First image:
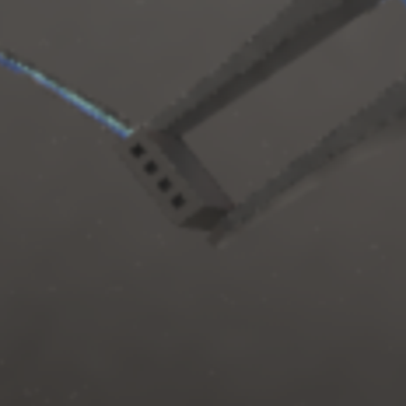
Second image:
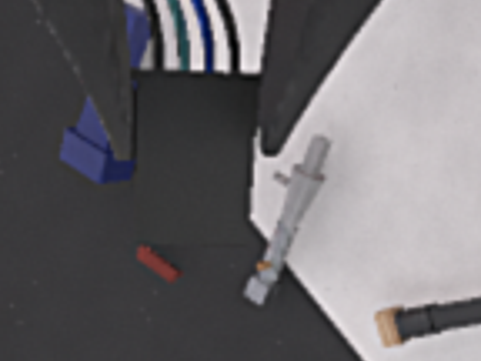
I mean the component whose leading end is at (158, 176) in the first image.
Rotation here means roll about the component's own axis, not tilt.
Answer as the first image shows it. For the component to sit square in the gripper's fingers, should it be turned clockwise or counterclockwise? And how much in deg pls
4.7° counterclockwise

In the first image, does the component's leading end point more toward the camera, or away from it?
toward

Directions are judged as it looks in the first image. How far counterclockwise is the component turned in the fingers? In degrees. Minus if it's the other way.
-4.7
